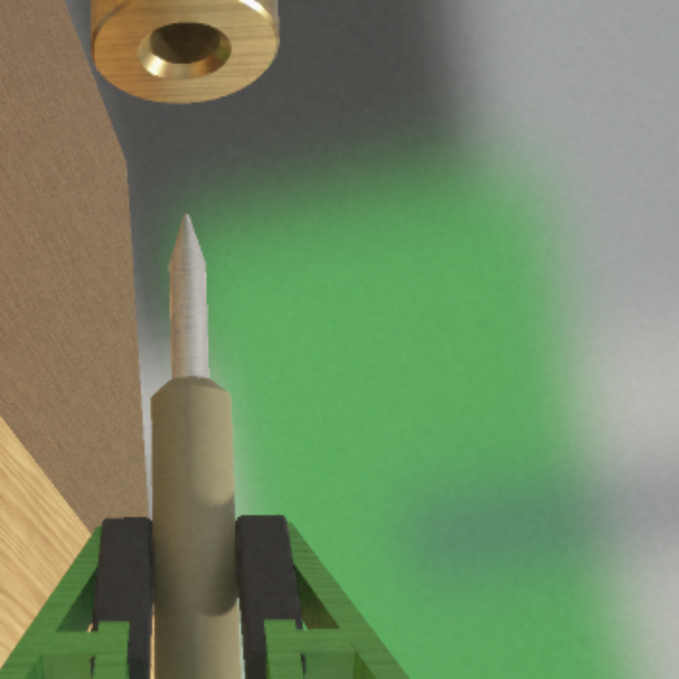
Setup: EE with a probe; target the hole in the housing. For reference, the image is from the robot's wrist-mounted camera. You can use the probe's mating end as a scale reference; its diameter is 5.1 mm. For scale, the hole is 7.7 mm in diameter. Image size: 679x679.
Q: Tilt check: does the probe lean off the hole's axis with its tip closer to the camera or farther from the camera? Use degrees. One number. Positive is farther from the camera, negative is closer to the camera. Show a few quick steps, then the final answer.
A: If it were straight, the probe would be seen about 63° from end-on
It's seen about 63° from end-on
Its rear end leans 63 - 63 = 0°
So: 0

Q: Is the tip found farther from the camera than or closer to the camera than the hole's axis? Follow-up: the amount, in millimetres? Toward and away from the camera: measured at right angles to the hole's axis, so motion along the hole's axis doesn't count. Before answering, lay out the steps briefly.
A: Tip at (186, 215), hole at (184, 52)
Gap along the axis ≈ 0.6 mm
Pushed straight in, it lands at (186, 211)
Its miss has a component of 156.6 px farther from the camera
Scale that way ≈ 4.25 px/mm
Offset = 156.6 / 4.25 = 36.8 mm
So: farther, 36.8 mm

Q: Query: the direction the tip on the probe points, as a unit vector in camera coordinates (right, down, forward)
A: [-0.01, -0.96, 0.26]

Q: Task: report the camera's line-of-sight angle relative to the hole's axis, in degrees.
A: 55°

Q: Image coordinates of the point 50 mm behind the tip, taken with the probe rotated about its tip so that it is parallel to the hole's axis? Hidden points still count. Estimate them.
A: (194, 569)

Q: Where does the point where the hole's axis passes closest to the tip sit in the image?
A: (184, 56)

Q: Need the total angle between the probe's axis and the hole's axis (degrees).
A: 0°
